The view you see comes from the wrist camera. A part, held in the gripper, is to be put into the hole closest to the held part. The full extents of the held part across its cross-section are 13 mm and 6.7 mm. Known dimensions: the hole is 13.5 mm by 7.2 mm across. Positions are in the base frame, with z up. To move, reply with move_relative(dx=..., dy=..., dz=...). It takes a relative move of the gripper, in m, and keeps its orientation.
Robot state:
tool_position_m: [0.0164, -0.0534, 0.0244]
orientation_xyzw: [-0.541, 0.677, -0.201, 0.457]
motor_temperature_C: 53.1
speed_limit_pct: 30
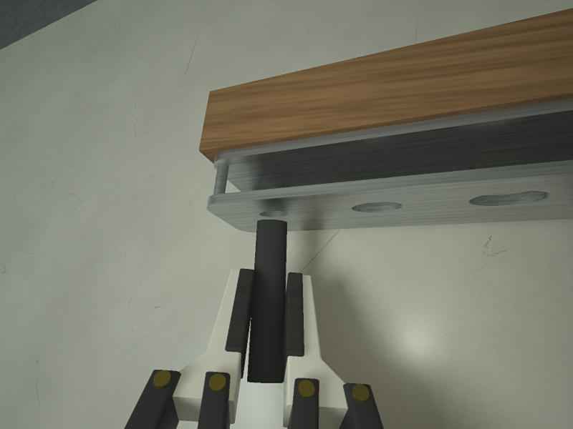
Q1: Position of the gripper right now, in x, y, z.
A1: [0.0164, -0.0534, 0.0244]
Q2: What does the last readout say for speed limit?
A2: 30%
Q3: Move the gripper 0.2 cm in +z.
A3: move_relative(dx=0.0000, dy=0.0000, dz=0.0020)
